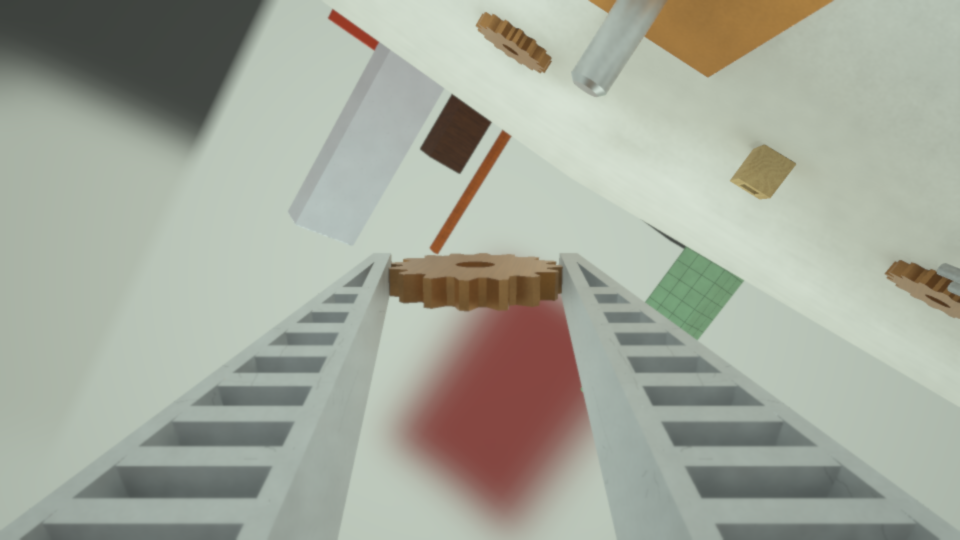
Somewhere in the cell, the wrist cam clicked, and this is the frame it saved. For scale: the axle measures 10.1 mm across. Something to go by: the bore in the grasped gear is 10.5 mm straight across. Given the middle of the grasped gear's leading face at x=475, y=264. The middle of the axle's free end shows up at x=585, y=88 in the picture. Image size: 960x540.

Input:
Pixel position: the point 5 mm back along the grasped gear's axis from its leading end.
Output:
x=475, y=283

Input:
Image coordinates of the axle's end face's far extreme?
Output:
x=583, y=91

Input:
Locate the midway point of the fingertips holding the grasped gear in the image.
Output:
x=475, y=266

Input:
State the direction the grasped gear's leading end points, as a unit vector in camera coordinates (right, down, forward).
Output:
[0.00, -0.98, -0.18]

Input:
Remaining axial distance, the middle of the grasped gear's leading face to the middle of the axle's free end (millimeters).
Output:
51.3 mm

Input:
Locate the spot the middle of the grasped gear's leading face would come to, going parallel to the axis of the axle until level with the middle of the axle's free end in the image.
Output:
x=587, y=91

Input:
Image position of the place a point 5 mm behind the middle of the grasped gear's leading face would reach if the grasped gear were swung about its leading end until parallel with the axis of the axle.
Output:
x=465, y=279

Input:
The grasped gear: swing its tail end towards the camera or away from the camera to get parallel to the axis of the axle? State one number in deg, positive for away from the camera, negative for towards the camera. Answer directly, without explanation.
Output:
0

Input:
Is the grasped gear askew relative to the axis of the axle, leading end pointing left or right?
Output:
left

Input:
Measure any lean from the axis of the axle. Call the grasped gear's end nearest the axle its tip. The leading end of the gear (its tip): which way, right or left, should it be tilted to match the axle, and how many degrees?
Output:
Right, 32°

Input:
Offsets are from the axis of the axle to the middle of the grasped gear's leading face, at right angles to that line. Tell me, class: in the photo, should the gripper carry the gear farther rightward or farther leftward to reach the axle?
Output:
It should carry it farther leftward.
